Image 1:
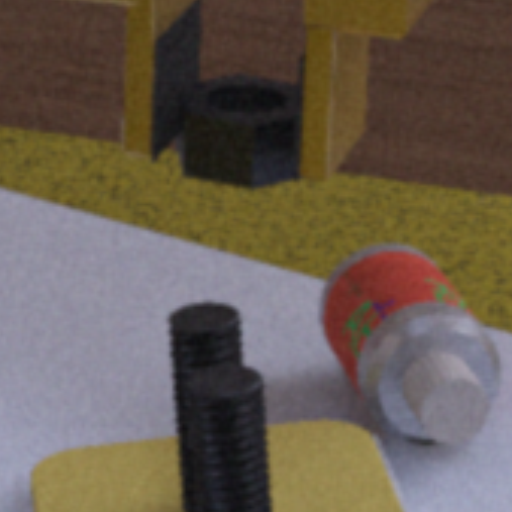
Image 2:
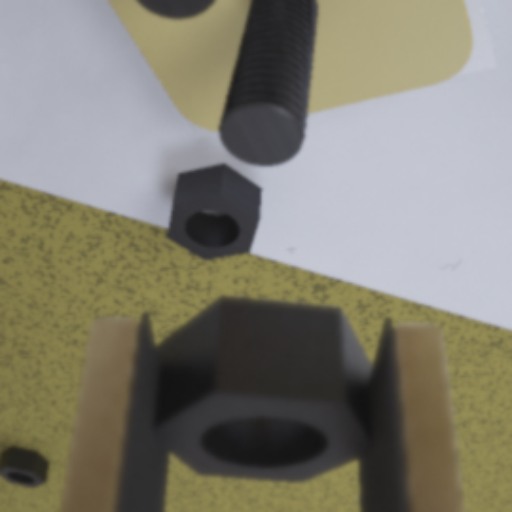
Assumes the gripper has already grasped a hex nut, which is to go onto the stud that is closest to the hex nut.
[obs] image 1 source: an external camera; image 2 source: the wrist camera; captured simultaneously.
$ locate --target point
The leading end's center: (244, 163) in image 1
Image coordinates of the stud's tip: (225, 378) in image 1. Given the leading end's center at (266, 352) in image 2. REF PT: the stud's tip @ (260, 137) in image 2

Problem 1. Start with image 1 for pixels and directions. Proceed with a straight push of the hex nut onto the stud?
No. Swing the hex nut's back end 6° to the left, pivoting on its leading end. Move the hex nut 5.0 mm to the left. Then guide it straight on.
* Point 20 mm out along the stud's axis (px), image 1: (216, 255)
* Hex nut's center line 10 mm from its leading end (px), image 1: (246, 99)
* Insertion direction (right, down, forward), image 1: [0.06, 0.94, 0.34]
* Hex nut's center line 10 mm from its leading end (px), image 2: (264, 442)
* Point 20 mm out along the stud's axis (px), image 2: (240, 252)
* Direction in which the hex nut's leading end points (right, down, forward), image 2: [0.03, -0.77, 0.64]
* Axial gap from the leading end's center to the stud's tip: 34.2 mm
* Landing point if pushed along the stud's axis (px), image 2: (296, 130)
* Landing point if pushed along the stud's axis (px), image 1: (258, 375)
